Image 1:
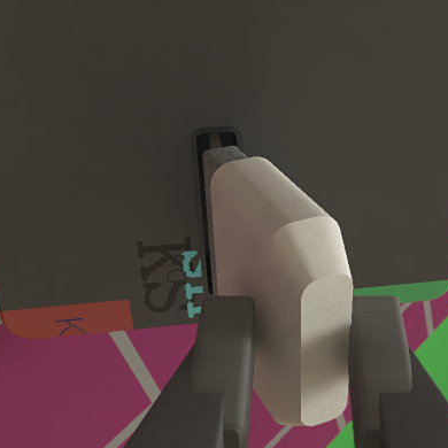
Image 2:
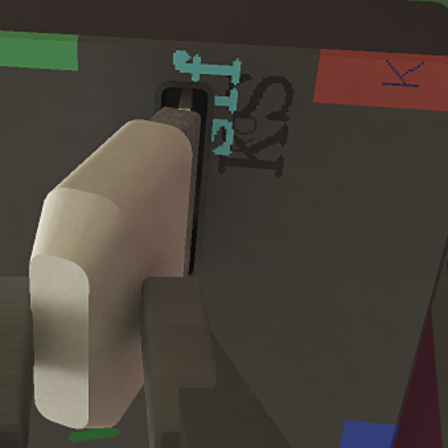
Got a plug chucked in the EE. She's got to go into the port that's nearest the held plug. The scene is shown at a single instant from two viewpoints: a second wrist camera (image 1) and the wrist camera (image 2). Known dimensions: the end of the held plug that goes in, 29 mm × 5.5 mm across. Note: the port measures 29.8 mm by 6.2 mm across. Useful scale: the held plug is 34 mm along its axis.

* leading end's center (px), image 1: x=224, y=233
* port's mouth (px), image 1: x=221, y=218
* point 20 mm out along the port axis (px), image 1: x=234, y=283
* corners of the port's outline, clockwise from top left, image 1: x=195, y=133, x=236, y=130, x=244, y=292, x=208, y=295
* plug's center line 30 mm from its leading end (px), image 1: x=309, y=335
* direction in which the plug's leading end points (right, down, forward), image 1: [-0.44, -0.51, 0.74]
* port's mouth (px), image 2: x=178, y=187
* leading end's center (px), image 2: x=175, y=207
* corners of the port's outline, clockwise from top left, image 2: x=161, y=86, x=208, y=89, x=193, y=276, x=152, y=272
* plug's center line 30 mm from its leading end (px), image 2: x=78, y=324
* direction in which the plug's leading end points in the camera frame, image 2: [0.44, -0.51, 0.74]
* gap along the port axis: 5.6 mm
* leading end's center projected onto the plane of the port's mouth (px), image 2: x=178, y=189
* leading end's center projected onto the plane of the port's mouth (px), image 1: x=221, y=217

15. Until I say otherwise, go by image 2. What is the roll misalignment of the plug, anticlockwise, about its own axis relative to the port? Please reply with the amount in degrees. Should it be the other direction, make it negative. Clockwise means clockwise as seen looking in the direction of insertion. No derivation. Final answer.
0

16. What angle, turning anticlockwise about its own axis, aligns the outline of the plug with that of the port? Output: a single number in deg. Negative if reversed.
0

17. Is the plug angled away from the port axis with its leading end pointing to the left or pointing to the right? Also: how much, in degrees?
right, 16 deg

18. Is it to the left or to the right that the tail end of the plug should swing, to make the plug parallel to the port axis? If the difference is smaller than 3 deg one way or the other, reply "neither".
right
